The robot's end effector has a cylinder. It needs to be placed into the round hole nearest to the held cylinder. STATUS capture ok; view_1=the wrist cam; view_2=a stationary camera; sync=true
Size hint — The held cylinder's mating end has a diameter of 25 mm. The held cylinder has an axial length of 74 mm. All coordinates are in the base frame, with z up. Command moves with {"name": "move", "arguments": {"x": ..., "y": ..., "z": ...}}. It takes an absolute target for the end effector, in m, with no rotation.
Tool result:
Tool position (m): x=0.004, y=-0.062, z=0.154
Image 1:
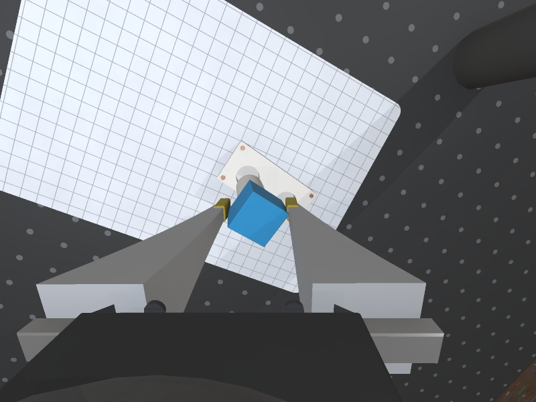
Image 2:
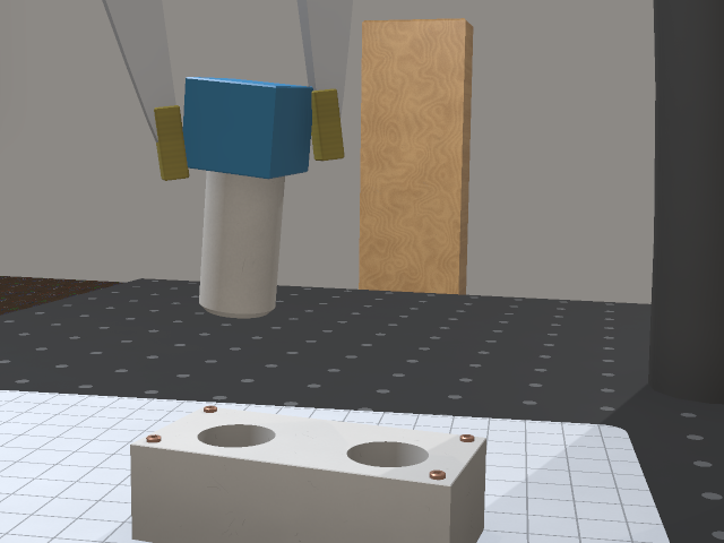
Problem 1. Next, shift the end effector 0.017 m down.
{"name": "move", "arguments": {"x": 0.004, "y": -0.062, "z": 0.137}}
